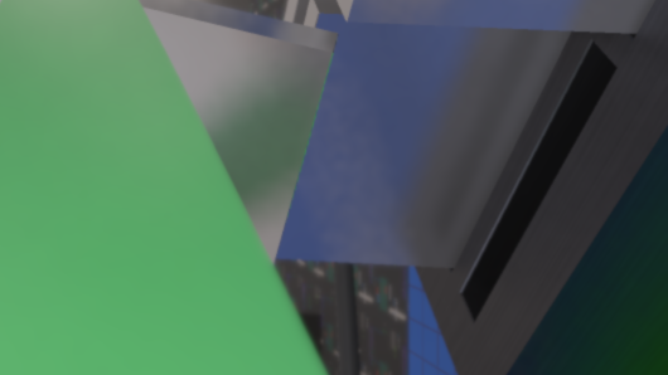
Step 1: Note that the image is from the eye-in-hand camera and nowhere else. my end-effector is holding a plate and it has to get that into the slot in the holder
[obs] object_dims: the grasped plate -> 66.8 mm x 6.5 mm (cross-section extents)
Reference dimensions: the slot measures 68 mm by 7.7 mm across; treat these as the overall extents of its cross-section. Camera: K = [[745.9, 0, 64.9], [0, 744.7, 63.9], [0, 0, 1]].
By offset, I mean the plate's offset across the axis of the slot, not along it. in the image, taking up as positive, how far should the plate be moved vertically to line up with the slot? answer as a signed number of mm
+1.3 mm

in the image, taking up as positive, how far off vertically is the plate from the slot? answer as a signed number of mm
-1.3 mm

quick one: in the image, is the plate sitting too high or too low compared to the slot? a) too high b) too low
b

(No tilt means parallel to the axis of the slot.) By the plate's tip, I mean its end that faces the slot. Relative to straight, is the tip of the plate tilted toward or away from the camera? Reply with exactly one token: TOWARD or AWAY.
TOWARD

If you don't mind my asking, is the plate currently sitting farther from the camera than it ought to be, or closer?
closer

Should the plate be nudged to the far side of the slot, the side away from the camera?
Yes

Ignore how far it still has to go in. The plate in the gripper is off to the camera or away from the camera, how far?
To the camera, 5.8 mm.

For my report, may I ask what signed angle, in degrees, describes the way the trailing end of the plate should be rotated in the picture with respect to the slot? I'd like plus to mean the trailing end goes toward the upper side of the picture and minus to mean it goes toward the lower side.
-15°

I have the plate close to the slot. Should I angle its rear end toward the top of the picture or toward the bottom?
Bottom

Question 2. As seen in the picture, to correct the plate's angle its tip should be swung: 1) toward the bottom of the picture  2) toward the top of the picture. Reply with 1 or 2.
2
